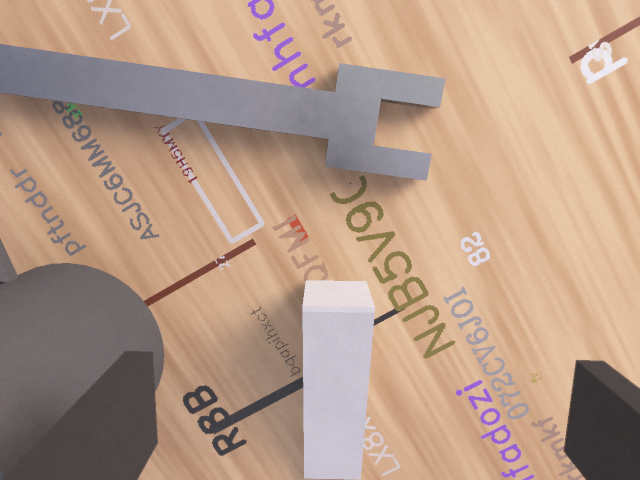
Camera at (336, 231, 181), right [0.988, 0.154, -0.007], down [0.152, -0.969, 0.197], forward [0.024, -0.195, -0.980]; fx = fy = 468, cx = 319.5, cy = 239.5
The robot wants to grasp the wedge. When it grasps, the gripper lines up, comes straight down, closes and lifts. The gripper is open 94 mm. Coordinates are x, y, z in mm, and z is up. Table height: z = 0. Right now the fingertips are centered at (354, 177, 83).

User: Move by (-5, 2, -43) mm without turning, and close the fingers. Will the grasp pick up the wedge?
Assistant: No

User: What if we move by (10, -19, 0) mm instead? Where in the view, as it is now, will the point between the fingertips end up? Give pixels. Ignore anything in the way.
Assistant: (389, 478)

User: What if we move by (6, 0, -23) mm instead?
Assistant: (377, 359)

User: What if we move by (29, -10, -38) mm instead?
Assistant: (438, 378)

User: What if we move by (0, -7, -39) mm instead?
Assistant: (347, 354)
